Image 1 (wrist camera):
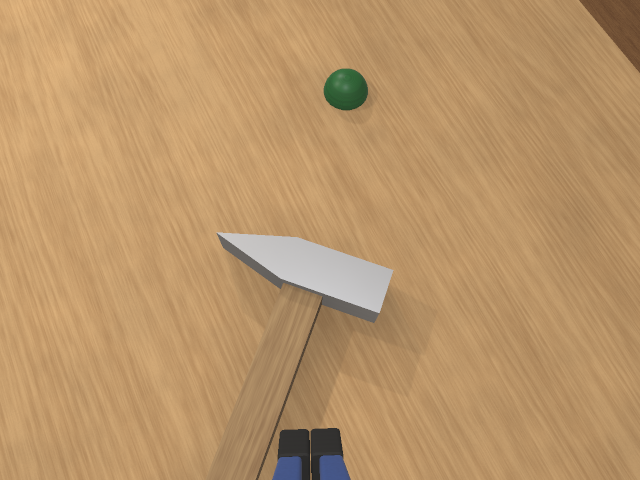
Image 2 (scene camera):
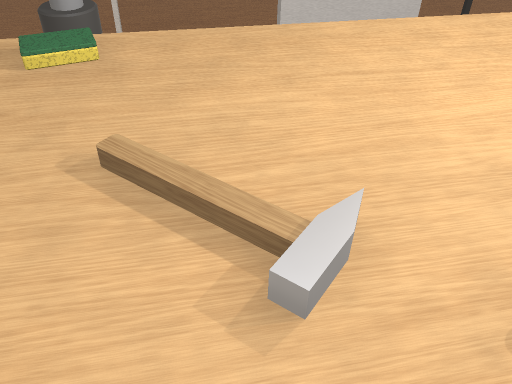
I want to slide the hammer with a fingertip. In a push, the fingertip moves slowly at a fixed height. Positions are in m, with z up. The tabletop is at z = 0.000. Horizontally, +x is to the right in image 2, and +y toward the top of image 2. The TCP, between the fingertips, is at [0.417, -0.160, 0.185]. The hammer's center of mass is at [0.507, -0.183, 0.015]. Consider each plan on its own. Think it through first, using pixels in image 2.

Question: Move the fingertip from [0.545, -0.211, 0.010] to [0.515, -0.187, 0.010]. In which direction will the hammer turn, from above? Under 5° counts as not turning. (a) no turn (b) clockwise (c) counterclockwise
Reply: Center of mass: [305, 244]
Path: [362, 279] to [315, 253]
Looking along the push, its line passes 0.001 m right of the center of mass.
That leaves almost no lever to turn it.
Answer: a

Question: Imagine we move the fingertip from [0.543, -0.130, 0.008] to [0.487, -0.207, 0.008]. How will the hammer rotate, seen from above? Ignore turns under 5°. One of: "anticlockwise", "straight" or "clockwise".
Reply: Center of mass: [305, 244]
Path: [342, 204] to [278, 275]
Looking along the push, its line passes 0.002 m right of the center of mass.
The fingertip meets that side 76° from head-on, so it slides along it, and the force ends up right of the center of mass.
That turns it counterclockwise.
Answer: anticlockwise

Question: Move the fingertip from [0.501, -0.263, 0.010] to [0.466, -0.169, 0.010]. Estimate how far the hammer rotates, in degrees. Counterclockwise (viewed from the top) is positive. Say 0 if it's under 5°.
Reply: Center of mass: [305, 244]
Path: [305, 344] to [250, 235]
Looking along the push, its line passes 0.033 m left of the center of mass.
Pushing on the left turns it clockwise.
Answer: -28

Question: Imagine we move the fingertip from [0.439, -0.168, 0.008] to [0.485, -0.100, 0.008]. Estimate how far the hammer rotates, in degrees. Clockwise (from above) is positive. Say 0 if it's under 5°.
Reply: Center of mass: [305, 244]
Path: [214, 235] to [271, 182]
Looking along the push, its line passes 0.065 m left of the center of mass.
Pushing on the left turns it clockwise.
Answer: 43

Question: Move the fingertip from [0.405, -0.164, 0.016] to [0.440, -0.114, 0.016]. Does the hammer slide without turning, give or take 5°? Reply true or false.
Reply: Center of mass: [305, 244]
Path: [170, 224] to [219, 184]
Looking along the push, its line passes 0.094 m left of the center of mass.
Pushing on the left turns it clockwise.
Answer: false
